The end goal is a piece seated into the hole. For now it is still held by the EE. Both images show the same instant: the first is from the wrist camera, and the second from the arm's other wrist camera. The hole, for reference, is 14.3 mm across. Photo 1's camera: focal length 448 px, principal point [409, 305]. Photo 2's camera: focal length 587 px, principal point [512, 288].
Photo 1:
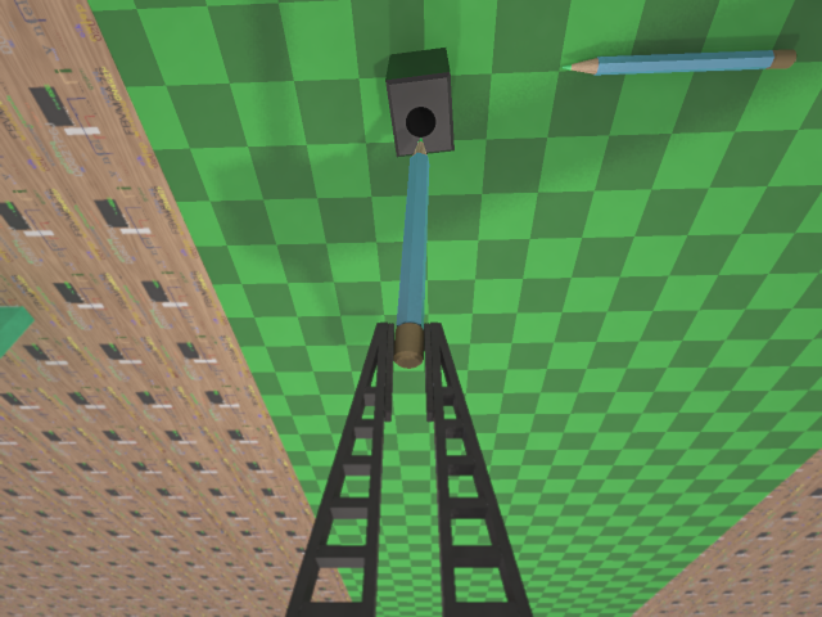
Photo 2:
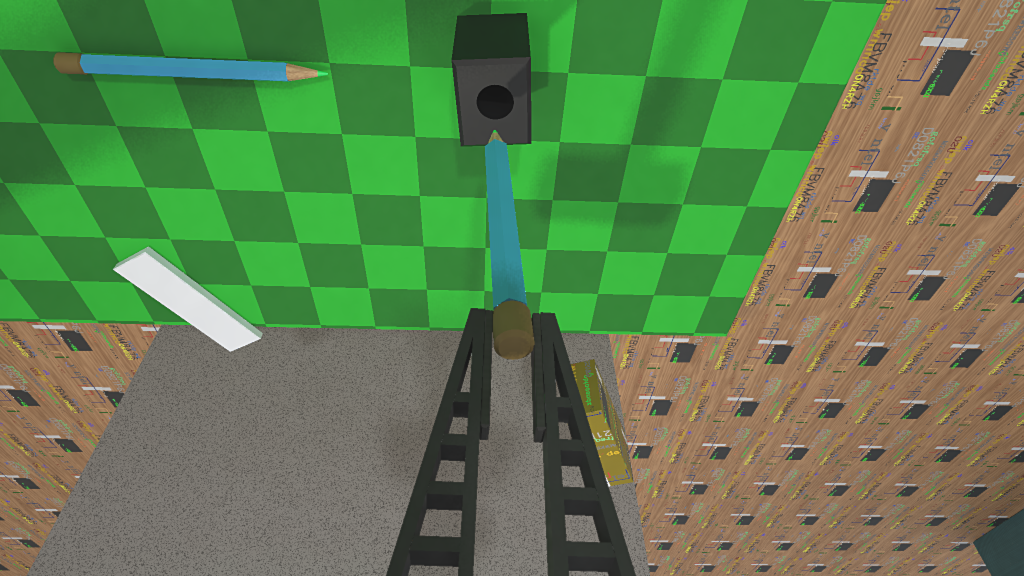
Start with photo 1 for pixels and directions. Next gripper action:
Tilt the piece's tail end 8° to the near side, pivoting on its leading end. Then push it straight in.
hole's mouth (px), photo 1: [420, 122]
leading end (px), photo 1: [421, 138]
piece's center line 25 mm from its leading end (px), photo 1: [419, 172]
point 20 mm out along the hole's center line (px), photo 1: [420, 139]
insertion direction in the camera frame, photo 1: [0.02, -0.68, 0.73]
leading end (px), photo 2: [494, 131]
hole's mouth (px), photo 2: [495, 102]
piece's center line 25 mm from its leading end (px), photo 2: [497, 161]
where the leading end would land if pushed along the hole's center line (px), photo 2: [494, 103]
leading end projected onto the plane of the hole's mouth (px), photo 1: [420, 121]
